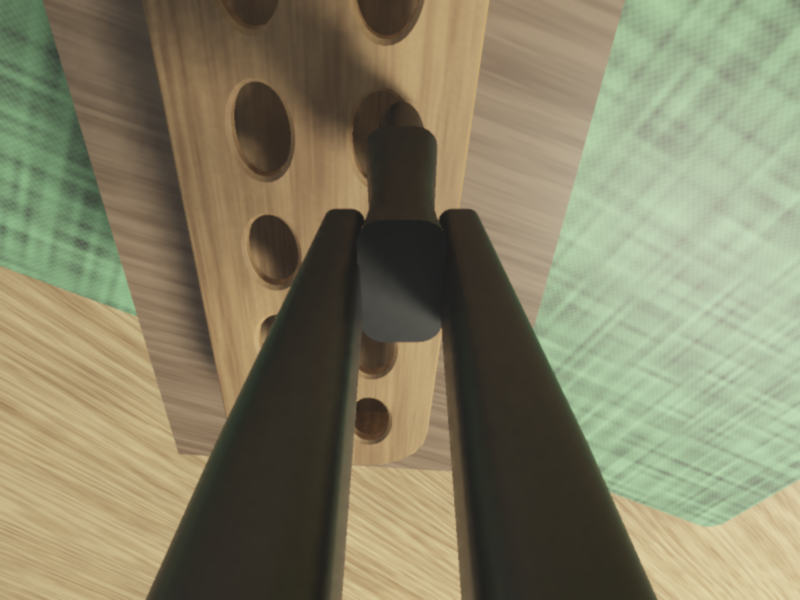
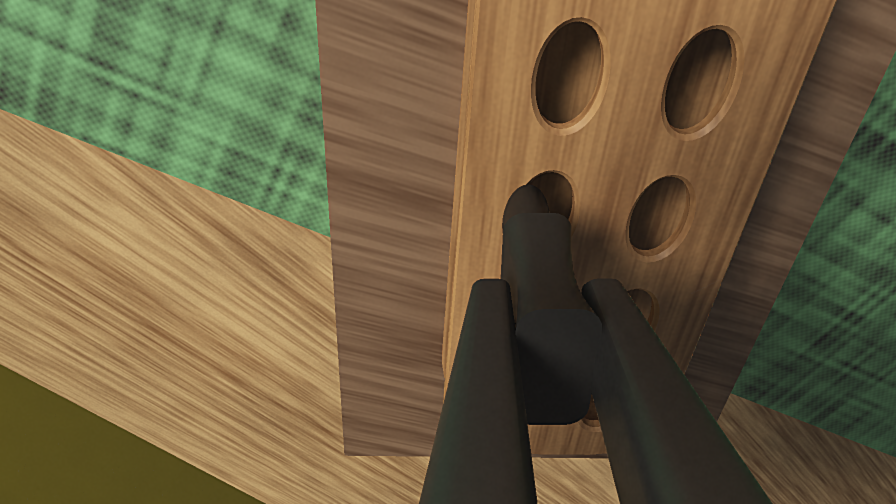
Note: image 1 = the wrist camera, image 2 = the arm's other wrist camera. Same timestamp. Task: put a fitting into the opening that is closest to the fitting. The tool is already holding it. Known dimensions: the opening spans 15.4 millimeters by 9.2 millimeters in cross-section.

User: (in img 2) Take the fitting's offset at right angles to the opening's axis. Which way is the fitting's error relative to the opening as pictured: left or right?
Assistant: Left
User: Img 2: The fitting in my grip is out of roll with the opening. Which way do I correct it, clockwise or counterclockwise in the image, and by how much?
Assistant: Clockwise, by 3.5°.
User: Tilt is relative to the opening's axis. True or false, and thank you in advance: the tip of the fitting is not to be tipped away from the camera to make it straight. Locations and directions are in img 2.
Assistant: True
